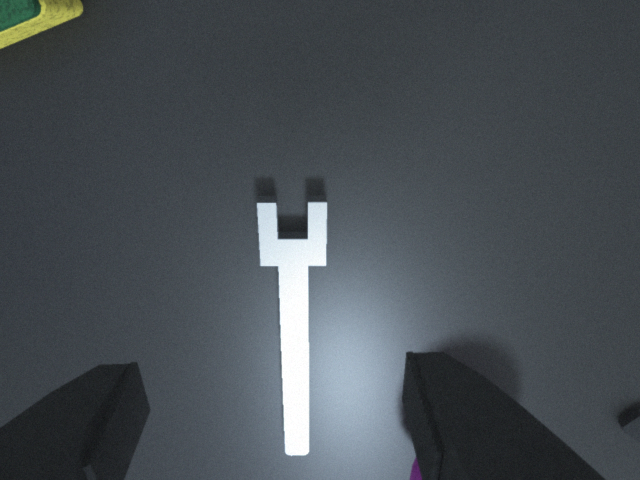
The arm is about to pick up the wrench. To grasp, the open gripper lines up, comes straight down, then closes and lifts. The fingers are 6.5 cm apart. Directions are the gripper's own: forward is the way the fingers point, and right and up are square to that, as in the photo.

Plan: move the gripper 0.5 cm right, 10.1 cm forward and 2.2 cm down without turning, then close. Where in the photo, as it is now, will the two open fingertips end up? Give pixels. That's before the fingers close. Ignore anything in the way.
[232, 259] and [368, 254]

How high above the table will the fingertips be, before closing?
0.5 cm

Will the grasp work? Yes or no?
Yes
